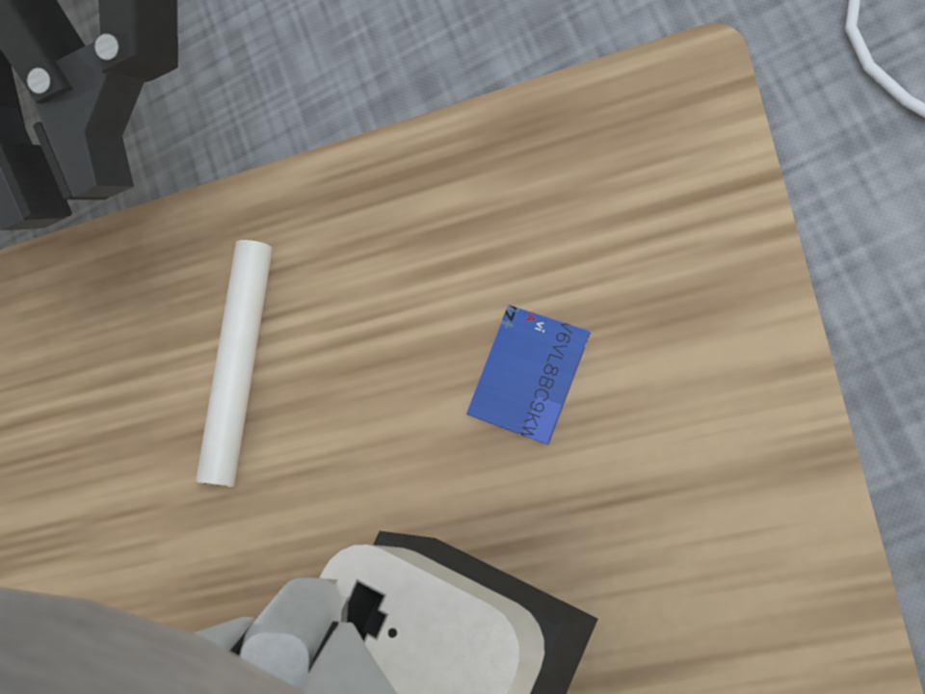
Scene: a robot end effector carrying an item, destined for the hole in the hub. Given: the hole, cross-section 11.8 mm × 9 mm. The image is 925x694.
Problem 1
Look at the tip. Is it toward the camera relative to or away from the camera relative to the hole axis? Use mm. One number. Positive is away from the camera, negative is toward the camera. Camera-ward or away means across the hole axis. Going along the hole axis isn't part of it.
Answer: 3.2
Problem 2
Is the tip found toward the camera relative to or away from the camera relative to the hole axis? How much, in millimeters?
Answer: away, 3.2 mm
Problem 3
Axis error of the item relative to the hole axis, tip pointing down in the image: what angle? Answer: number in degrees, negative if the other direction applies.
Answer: -12
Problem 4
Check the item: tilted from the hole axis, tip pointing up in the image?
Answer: yes
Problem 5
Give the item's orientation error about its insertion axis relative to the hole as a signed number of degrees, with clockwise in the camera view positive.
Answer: -20°
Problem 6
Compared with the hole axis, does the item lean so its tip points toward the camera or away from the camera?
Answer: away
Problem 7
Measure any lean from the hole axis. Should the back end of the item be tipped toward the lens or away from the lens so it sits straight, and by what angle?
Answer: Away from the lens, 18°
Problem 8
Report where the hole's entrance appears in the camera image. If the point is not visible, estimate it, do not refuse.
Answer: (359, 614)
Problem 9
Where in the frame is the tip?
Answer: (320, 607)
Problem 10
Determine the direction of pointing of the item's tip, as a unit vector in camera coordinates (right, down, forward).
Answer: [0.00, 0.03, 1.00]
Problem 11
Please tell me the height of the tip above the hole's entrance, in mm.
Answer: 11.8 mm
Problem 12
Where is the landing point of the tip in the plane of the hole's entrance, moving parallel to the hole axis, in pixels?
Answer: (344, 606)
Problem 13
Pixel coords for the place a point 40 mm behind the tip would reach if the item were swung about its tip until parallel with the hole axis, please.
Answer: (213, 611)
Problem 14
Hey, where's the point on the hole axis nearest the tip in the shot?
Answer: (334, 615)
